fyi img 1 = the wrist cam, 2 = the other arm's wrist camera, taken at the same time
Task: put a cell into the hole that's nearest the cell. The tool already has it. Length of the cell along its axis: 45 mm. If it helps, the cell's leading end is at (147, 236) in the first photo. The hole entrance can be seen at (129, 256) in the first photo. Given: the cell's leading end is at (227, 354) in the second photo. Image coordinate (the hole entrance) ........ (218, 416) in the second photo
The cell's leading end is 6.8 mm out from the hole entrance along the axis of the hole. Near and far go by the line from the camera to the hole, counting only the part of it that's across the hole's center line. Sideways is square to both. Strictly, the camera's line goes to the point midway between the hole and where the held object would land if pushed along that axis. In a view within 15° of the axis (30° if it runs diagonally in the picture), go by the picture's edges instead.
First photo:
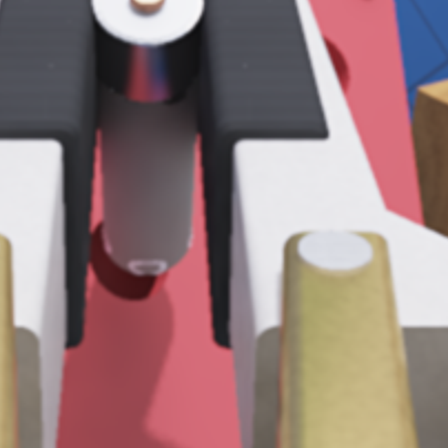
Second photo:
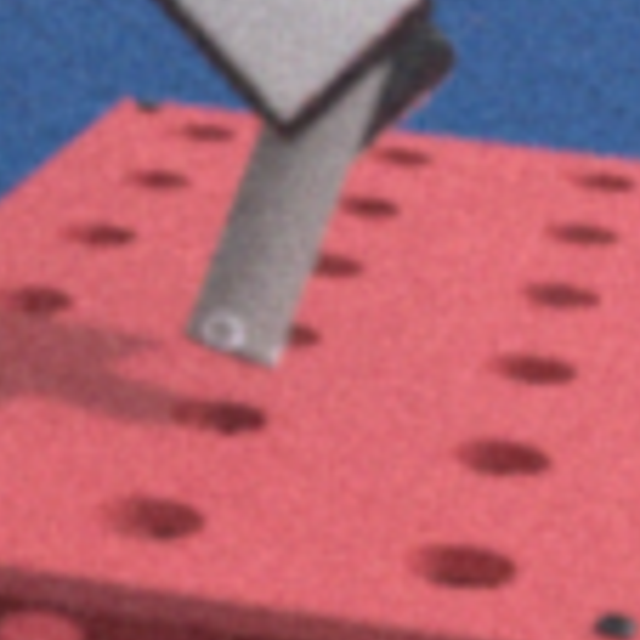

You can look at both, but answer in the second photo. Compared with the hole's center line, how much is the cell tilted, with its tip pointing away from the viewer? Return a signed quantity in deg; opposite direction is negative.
-23
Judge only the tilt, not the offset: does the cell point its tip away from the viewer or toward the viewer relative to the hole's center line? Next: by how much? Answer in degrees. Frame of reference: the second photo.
toward, 23°
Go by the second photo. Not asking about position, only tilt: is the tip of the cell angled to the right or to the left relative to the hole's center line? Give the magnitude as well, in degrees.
left, 16°
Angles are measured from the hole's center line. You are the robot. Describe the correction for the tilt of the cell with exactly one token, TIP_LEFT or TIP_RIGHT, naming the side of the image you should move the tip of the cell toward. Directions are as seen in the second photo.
TIP_RIGHT
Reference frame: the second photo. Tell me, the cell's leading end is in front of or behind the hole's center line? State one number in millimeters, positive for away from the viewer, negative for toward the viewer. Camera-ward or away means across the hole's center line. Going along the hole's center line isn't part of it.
0.7
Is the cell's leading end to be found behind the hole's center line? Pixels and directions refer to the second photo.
yes
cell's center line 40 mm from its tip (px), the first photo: (147, 25)
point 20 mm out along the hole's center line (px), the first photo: (207, 203)
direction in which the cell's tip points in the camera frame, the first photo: [0.00, 0.62, 0.78]
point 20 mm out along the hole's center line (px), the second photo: (231, 235)
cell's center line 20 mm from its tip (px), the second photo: (293, 177)
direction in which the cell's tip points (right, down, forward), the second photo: [-0.35, 0.94, 0.04]
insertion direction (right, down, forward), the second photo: [-0.07, 0.90, 0.43]
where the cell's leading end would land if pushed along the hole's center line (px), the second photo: (222, 414)
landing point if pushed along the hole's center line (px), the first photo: (123, 253)
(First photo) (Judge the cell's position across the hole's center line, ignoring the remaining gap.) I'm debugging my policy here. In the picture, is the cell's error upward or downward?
Upward
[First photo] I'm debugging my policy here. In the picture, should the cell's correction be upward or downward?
Downward
